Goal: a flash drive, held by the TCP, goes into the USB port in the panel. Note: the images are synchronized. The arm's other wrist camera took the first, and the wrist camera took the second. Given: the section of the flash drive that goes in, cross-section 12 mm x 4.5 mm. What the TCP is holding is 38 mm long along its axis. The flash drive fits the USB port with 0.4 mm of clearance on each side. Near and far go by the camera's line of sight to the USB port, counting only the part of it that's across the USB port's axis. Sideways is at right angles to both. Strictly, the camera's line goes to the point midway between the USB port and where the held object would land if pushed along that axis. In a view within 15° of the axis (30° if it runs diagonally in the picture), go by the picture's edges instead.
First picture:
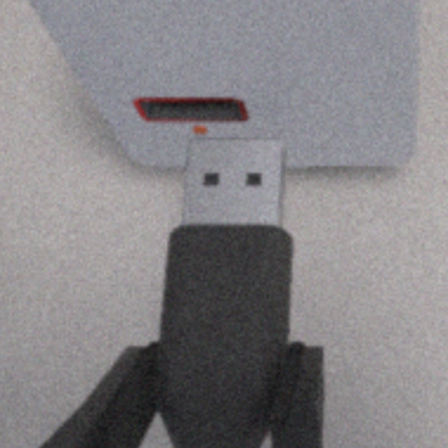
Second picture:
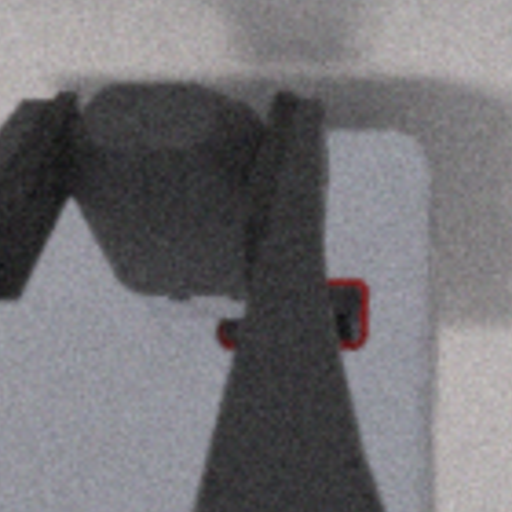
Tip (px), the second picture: (220, 294)
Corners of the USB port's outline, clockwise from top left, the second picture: (228, 286), (362, 285), (360, 342), (224, 342)
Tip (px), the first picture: (238, 144)

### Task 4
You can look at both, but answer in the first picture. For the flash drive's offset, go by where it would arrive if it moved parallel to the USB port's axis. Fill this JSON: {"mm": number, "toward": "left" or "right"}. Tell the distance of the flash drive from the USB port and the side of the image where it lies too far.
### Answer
{"mm": 6.3, "toward": "right"}

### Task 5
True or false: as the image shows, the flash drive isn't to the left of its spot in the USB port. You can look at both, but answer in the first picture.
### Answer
True
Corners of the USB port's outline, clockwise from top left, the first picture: (137, 100), (237, 100), (243, 119), (148, 119)
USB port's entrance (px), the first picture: (191, 110)

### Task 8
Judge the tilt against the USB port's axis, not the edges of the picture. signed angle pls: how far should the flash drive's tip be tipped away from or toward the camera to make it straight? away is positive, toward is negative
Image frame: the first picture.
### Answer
+2°
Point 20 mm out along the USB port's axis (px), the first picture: (177, 256)
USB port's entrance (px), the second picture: (293, 313)
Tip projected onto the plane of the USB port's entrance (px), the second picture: (226, 309)
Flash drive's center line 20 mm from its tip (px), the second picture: (188, 212)
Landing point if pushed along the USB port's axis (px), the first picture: (241, 111)
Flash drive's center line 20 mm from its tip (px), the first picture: (227, 297)

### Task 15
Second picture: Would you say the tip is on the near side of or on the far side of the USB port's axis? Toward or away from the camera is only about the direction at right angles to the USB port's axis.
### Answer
Far side
